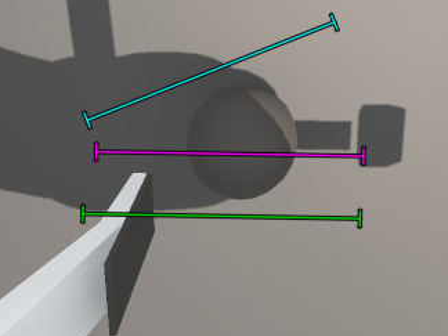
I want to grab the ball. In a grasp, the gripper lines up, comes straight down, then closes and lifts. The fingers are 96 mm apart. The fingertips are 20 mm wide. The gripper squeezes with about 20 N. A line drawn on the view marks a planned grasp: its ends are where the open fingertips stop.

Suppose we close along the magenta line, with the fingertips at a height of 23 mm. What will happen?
It's held firmly, and lifts cleanly.
